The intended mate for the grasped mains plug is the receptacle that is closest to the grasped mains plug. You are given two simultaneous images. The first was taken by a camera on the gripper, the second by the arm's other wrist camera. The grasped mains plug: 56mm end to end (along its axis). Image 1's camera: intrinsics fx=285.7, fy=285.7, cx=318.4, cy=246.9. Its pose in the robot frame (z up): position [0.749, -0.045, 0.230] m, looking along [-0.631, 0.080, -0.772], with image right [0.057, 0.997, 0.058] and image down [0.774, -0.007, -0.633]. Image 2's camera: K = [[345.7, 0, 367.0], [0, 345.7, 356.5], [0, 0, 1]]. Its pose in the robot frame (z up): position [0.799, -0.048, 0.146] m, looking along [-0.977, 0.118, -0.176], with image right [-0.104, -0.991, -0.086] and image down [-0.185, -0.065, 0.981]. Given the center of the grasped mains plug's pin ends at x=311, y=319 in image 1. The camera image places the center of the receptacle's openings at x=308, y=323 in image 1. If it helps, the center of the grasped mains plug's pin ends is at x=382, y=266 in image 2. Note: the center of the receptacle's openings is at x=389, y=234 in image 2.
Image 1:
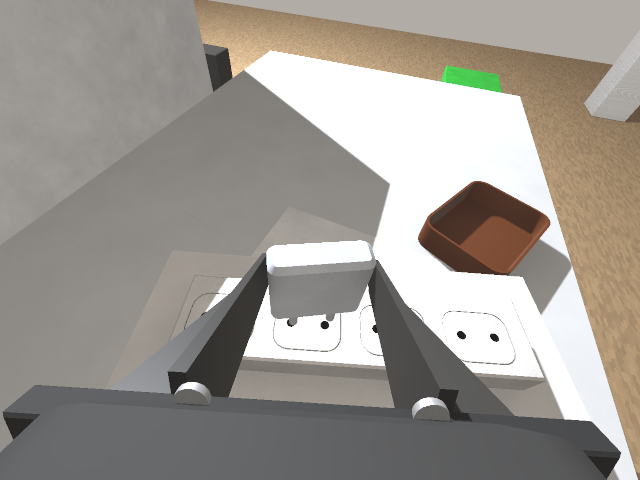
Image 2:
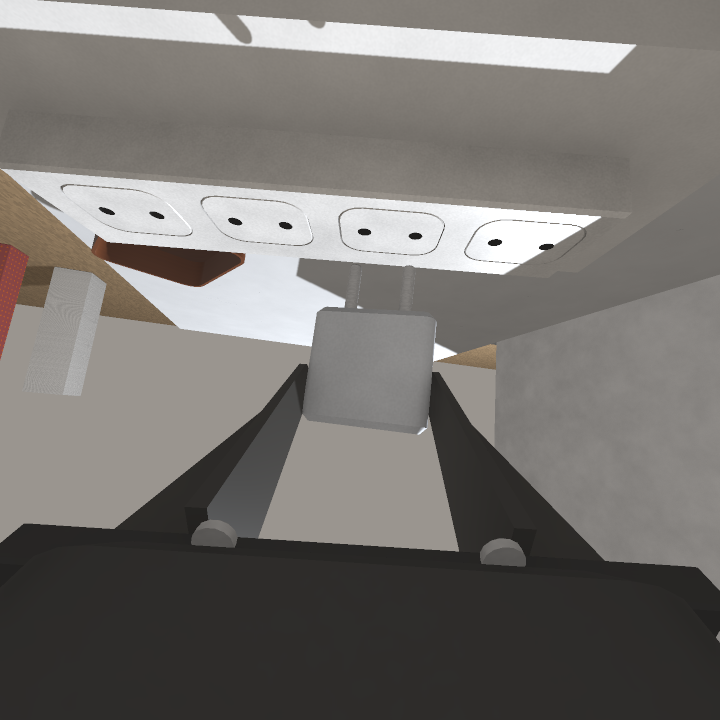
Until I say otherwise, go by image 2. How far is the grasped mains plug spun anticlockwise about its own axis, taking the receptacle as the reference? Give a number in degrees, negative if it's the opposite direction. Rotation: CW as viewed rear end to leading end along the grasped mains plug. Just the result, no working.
+12
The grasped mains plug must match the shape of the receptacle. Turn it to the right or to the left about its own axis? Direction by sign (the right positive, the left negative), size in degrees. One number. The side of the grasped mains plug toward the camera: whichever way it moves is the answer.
+12
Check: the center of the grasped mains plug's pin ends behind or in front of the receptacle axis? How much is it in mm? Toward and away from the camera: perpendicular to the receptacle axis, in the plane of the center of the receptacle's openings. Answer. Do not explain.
In front, 4.6 mm
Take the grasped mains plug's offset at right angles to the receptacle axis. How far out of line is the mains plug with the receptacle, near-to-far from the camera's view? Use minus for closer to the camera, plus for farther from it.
-4.6 mm
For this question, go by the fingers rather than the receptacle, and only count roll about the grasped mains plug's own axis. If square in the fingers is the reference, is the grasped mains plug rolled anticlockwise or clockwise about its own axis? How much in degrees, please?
Anticlockwise, 12°
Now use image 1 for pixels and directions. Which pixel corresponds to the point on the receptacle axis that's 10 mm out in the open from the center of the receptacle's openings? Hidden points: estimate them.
x=308, y=315
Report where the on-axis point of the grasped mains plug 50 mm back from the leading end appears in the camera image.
x=321, y=262
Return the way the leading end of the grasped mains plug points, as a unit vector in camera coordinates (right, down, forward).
[-0.09, 0.63, 0.77]
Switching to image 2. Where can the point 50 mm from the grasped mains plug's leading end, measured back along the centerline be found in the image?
x=365, y=409
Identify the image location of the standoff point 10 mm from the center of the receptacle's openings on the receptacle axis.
x=387, y=259
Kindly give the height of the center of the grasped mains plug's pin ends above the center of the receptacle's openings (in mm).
15.3 mm
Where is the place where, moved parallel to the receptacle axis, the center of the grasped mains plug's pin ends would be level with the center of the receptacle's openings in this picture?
x=385, y=227
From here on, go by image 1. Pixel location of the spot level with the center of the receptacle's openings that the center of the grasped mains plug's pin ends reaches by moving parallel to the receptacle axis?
x=310, y=331
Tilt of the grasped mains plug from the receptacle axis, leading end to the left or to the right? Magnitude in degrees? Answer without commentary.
Left, 2°
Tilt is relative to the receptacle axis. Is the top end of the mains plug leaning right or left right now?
Right
